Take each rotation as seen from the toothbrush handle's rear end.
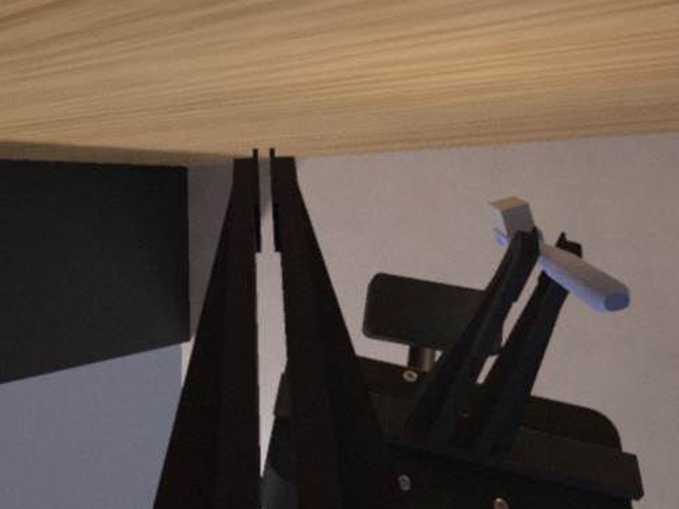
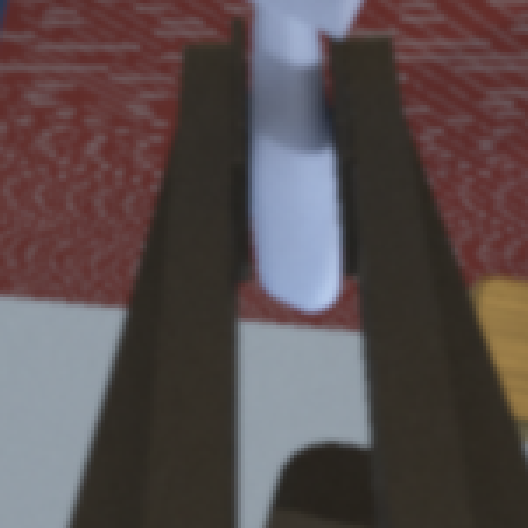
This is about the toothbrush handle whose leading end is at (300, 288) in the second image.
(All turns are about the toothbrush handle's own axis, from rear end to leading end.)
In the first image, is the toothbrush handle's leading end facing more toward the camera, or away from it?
Toward
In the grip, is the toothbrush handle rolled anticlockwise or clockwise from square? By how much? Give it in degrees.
Clockwise, 29 degrees
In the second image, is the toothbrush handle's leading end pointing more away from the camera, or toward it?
Away
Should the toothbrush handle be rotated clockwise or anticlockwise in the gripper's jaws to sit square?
Anticlockwise
